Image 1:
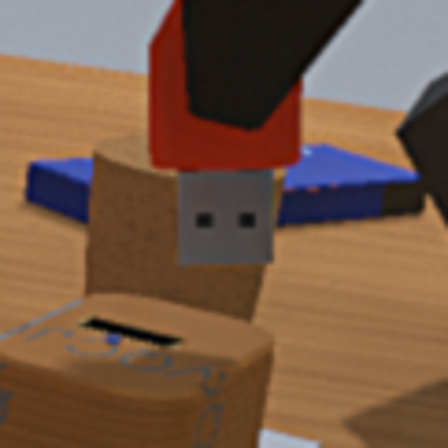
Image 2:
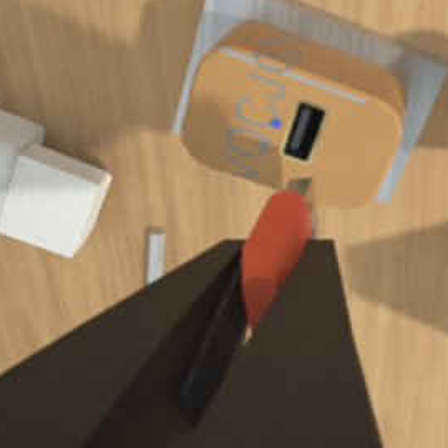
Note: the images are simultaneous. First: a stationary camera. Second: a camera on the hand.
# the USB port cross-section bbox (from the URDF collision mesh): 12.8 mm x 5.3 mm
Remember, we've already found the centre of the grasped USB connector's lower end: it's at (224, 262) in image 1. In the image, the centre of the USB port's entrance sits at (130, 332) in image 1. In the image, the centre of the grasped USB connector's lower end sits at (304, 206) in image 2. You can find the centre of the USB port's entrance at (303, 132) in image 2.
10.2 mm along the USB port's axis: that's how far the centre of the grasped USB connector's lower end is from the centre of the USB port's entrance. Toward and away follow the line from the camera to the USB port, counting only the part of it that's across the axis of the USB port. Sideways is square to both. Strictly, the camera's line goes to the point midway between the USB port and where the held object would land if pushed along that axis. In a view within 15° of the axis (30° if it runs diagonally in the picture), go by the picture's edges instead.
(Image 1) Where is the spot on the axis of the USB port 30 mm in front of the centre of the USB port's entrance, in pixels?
(163, 94)
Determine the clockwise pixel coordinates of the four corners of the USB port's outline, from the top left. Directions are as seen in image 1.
(77, 325), (94, 317), (184, 339), (168, 348)
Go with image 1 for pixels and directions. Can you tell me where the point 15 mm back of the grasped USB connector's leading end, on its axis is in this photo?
(225, 141)
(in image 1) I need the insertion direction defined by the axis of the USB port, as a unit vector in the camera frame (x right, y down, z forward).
[-0.11, 0.88, 0.46]
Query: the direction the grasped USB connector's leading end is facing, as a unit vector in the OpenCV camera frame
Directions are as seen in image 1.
[0.03, 0.92, 0.40]
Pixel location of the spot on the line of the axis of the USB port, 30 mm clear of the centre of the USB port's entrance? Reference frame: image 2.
(260, 225)
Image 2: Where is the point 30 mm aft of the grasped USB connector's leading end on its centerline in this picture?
(267, 300)
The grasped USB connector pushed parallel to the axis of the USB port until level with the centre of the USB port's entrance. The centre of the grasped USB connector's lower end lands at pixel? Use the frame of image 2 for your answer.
(315, 177)
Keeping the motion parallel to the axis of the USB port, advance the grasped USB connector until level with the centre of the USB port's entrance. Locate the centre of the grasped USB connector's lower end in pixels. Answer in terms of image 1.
(211, 340)
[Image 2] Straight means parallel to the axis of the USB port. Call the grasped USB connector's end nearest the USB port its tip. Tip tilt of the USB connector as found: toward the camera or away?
As found, the tip is tilted 9° away from the camera.
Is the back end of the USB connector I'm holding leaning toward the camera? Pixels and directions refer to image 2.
Yes.
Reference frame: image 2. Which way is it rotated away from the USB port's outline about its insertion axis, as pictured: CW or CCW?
CCW
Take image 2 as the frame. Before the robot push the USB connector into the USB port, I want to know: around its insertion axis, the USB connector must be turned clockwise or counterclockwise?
Clockwise
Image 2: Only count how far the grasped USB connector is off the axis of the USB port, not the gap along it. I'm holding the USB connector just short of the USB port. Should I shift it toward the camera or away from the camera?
I should shift it toward the camera.
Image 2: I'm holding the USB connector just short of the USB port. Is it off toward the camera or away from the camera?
It's off away from the camera.
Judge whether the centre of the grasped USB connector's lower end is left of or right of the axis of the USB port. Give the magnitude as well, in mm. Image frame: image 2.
Right, 6 mm
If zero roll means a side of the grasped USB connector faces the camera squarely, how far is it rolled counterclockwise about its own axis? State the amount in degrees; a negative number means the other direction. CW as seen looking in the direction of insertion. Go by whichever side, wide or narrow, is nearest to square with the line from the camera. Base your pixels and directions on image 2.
25
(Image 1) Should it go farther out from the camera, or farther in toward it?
Farther in toward the camera, 2 mm.
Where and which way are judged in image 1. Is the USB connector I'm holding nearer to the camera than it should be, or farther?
It's farther than it should be.
